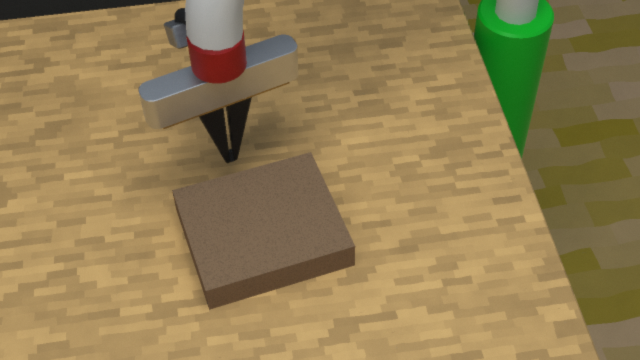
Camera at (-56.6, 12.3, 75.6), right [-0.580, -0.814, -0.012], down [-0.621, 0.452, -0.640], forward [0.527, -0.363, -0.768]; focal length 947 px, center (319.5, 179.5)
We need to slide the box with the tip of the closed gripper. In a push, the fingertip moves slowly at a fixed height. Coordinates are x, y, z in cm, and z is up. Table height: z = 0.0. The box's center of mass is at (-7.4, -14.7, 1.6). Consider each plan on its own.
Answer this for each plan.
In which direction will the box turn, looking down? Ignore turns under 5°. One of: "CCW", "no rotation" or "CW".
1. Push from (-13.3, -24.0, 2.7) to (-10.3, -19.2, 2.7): no rotation
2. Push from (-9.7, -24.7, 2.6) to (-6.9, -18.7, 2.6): CCW
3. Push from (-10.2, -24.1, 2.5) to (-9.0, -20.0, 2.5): no rotation
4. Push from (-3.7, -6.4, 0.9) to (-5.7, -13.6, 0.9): CW
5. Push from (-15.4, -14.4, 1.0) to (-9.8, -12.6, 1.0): CW
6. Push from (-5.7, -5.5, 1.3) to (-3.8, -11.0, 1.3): CW
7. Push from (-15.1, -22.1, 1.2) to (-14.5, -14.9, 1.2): CW
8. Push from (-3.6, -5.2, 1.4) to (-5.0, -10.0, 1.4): no rotation
